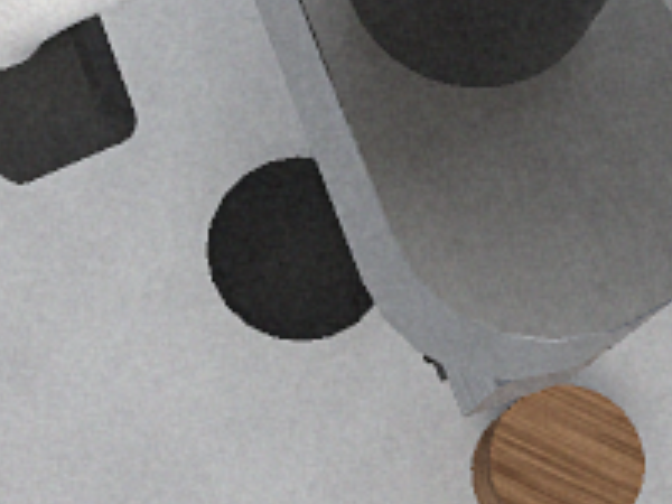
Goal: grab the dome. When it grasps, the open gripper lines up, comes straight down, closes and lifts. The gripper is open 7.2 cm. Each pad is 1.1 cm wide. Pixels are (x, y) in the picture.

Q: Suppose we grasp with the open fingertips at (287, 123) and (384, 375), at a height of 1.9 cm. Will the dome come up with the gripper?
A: No
